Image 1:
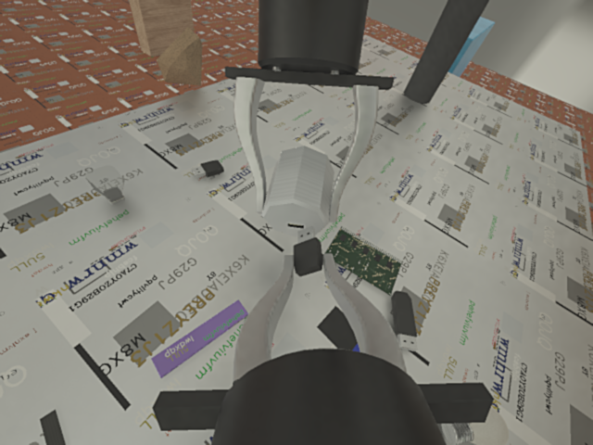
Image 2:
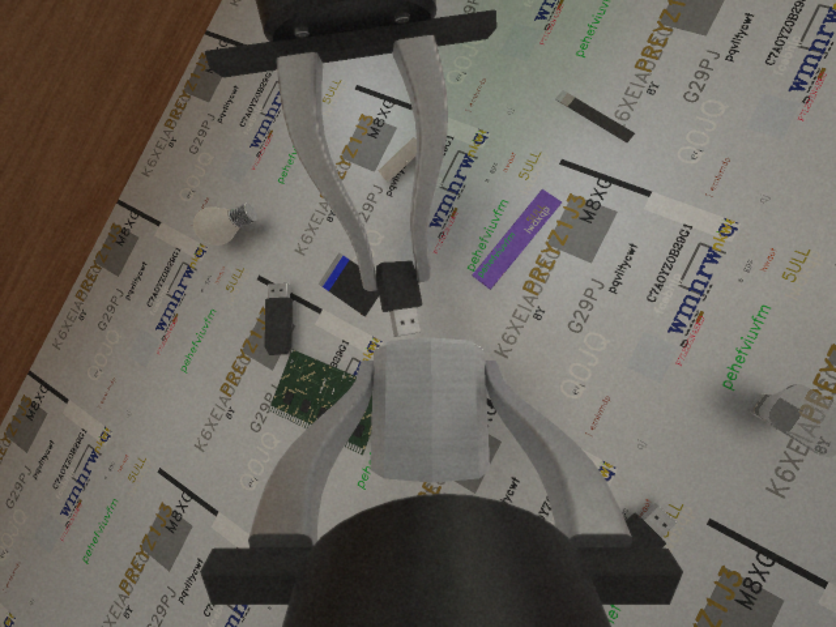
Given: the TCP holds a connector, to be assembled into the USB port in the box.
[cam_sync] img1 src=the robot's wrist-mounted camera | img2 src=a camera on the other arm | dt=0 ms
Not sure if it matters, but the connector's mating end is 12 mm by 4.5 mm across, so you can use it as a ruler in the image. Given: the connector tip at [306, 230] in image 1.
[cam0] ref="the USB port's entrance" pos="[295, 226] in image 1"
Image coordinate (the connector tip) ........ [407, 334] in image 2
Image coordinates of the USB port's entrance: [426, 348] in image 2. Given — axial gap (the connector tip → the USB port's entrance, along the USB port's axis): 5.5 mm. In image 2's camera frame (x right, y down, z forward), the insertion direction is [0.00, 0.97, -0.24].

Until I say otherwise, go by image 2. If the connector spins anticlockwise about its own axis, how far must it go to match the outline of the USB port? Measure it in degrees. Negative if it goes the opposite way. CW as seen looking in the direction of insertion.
-29.5

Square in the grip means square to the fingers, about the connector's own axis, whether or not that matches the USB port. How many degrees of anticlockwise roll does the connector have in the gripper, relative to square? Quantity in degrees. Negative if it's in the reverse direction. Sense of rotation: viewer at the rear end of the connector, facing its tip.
28.4
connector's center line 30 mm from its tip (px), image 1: [308, 266]

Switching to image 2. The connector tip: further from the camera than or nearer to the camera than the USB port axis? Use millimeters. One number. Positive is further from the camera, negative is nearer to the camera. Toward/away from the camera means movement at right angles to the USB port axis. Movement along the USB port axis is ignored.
-5.2

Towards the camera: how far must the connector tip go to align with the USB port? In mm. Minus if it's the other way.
-5.2
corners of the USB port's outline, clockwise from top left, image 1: [287, 223], [304, 225], [304, 228], [287, 226]
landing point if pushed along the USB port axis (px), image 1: [307, 223]
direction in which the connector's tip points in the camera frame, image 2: [0.18, 0.98, -0.06]

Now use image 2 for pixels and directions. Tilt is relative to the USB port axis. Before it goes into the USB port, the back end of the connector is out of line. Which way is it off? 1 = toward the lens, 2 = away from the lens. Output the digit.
1

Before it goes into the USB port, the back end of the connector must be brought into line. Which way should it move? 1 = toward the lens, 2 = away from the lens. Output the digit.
2
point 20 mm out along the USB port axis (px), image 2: [425, 307]

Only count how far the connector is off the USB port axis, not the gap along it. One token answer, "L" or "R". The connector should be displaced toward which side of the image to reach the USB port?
R

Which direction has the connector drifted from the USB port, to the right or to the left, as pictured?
It has drifted to the left.
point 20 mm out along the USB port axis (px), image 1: [291, 249]

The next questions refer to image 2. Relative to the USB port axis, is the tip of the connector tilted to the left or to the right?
right

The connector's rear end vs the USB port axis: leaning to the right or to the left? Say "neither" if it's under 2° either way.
left
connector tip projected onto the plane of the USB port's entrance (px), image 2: [407, 346]
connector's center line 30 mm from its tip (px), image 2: [395, 271]

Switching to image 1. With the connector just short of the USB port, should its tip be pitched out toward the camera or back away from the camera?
Out toward the camera

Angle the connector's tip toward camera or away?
toward

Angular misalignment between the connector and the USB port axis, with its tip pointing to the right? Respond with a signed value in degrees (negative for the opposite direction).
-9.4

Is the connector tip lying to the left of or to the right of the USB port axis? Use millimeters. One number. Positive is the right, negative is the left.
8.0

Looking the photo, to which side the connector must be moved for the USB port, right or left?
Left
